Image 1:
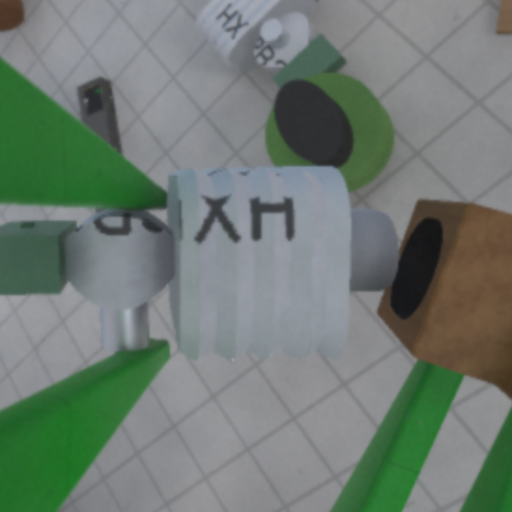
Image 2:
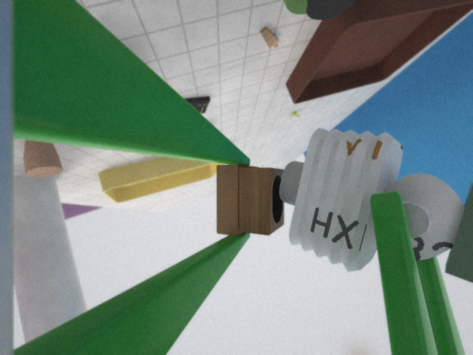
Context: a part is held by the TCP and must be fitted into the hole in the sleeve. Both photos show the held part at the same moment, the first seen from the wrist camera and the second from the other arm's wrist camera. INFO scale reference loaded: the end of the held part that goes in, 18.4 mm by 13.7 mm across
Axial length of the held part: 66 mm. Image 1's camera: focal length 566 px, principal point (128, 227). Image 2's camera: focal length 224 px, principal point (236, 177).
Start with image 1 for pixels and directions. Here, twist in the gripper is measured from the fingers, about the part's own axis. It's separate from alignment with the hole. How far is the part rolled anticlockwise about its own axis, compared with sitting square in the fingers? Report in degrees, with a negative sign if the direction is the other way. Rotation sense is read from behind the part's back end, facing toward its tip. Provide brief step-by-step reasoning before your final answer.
Across its tip, its midline runs from (375, 285) to (377, 210)
Square in the fingers, that would run from (376, 286) to (375, 210)
So it's rolled about 6° clockwise
Answer: -6
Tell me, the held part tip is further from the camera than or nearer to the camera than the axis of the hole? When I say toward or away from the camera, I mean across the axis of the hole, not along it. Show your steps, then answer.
Image 1: tip at (376, 248), hole at (414, 267)
Image 2: tip at (289, 181), hole at (277, 199)
Let g be the gap along the axis, d the offset away from image 1's camera, and s the offset downward in image 1
s ≈ -1.1 mm
In image 1 it looks 6.5 mm out along the axis: 0.97 g + 0.25 d = 6.5
In image 2 it looks -7.7 mm across the axis (down is positive): -0.99 d + 0.15 s = -7.7
Solving: g = 4.7 mm, d = 7.6 mm
Answer: Further
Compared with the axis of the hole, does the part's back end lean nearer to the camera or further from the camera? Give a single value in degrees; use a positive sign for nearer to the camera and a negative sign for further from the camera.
12
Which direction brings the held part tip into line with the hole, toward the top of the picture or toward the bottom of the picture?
Down
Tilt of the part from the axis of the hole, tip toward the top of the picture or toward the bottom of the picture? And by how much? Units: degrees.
18° up
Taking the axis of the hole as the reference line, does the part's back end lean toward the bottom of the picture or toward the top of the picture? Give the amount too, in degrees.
18° down
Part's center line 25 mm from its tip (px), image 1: (230, 250)
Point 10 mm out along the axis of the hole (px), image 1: (350, 247)
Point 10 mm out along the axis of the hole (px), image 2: (301, 200)
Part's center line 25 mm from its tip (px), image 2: (349, 197)
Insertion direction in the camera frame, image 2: [-0.89, 0.00, 0.45]
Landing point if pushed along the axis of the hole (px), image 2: (278, 181)
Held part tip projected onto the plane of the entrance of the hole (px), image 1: (404, 257)
